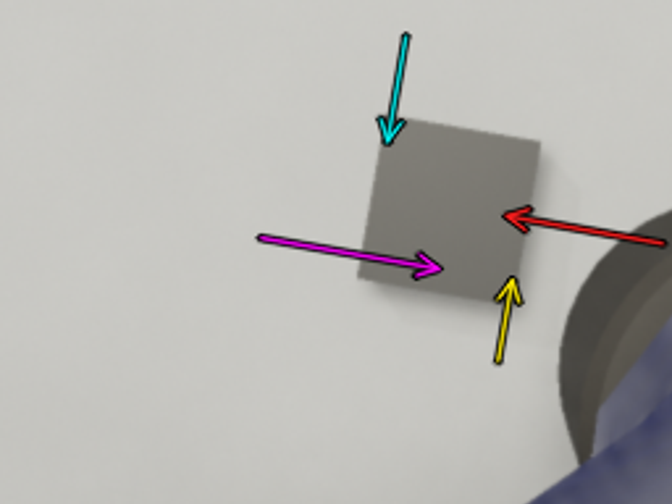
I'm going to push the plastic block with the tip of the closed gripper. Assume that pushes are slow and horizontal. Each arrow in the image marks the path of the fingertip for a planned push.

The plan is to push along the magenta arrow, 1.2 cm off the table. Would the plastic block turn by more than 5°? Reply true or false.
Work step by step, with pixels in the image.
The push goes from (260, 237) to (438, 268).
In the image, it goes mostly right.
The center of mass is at (450, 207).
The push's line passes below the center of mass.
Pushing right, below the center of mass, turns it counterclockwise.
Answer: true
